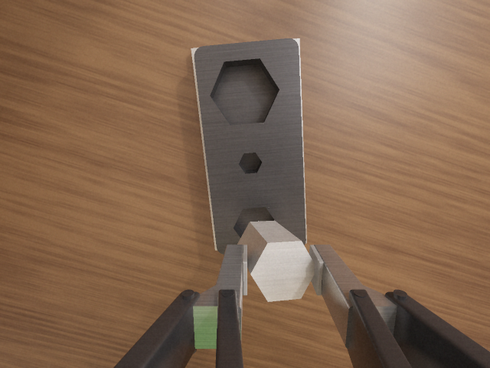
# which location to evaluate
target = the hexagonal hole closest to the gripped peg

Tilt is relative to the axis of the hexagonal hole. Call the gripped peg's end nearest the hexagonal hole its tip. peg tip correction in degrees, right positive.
11
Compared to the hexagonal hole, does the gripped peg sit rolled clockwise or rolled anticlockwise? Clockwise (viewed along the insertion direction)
Clockwise
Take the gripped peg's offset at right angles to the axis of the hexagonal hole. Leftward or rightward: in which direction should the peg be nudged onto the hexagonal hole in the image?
Leftward
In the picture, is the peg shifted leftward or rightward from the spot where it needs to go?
It's shifted rightward.
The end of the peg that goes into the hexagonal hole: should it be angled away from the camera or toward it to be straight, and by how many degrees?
Toward the camera, 7°
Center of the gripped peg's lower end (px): (262, 243)
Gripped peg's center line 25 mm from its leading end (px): (271, 254)
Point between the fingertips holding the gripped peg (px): (278, 259)
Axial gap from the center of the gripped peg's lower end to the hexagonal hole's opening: 34.4 mm
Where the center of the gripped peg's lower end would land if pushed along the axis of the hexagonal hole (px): (260, 225)
